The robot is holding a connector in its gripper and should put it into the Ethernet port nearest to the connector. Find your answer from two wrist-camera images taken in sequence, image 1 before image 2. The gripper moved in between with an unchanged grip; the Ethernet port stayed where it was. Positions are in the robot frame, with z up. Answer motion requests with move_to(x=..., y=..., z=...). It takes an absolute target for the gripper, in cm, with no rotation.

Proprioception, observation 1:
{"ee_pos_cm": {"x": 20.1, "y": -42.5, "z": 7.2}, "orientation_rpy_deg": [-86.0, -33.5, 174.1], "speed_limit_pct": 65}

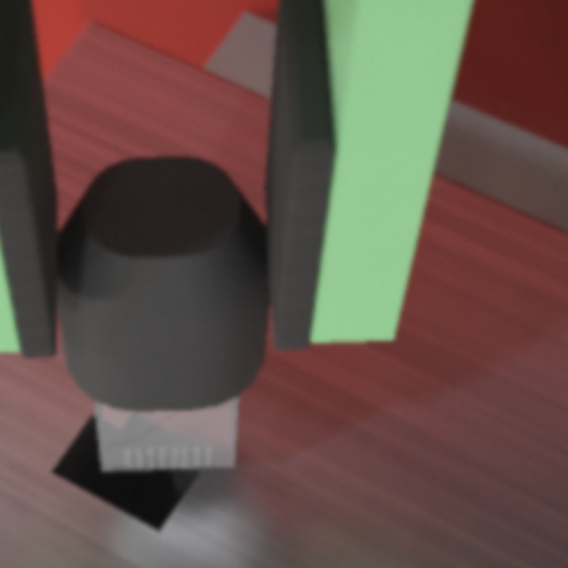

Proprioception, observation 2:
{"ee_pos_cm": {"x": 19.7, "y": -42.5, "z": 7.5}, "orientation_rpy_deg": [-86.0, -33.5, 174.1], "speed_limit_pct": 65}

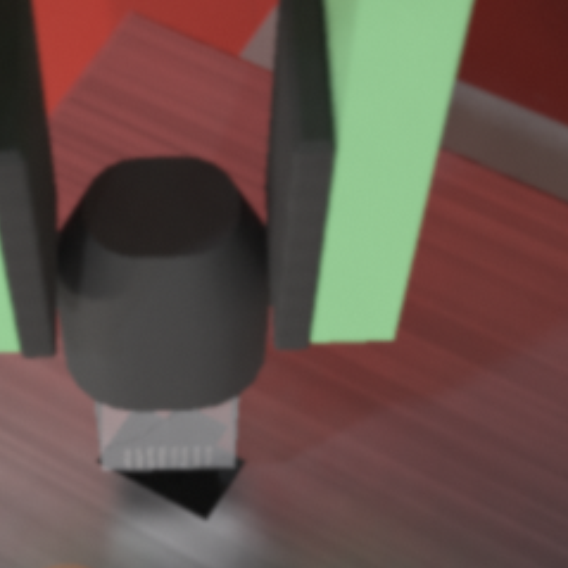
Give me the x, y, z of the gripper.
{"x": 19.7, "y": -42.5, "z": 7.5}
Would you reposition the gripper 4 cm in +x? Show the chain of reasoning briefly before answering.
Now at {"x": 19.7, "y": -42.5, "z": 7.5}
Move by {"x": 4.0, "y": 0.0, "z": 0.0}
x: 19.7 + 4.0 = 23.7
y: -42.5 + 0.0 = -42.5
z: 7.5 + 0.0 = 7.5
Final answer: move_to(x=23.7, y=-42.5, z=7.5)
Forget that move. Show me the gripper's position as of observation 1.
{"x": 20.1, "y": -42.5, "z": 7.2}
